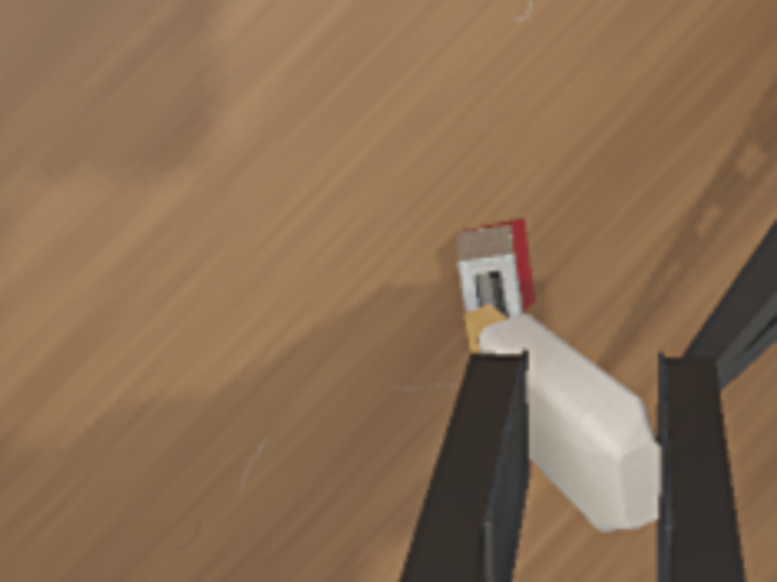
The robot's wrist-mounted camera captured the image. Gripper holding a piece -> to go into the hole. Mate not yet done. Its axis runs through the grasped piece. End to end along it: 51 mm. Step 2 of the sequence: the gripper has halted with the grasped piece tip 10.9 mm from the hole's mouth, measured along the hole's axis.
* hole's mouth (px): (492, 305)
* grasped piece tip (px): (483, 342)
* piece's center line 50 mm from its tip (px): (638, 481)
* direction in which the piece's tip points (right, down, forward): [-0.49, -0.20, 0.85]
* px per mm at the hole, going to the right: 6.1
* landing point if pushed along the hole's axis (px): (482, 314)
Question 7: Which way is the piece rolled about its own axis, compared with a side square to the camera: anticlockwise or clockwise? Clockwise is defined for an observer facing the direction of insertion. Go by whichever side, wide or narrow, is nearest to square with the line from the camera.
clockwise
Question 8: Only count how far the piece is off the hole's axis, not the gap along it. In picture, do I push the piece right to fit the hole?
Yes
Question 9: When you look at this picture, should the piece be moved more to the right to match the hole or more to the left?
right
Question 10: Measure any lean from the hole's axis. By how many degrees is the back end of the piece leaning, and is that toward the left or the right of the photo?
20.5°, toward the right.
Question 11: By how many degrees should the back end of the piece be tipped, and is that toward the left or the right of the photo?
20.5°, toward the left.
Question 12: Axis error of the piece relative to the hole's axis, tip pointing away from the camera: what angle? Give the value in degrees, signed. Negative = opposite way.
3.9
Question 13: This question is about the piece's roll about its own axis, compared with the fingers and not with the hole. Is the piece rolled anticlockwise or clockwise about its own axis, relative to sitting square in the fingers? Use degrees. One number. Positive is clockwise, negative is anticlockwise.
-9.5
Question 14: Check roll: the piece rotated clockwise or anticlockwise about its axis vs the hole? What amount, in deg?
anticlockwise, 1.0°
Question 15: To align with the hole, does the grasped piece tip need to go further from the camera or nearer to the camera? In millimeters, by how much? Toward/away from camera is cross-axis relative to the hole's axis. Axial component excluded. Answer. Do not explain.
nearer, 1 mm
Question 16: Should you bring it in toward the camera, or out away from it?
In toward the camera
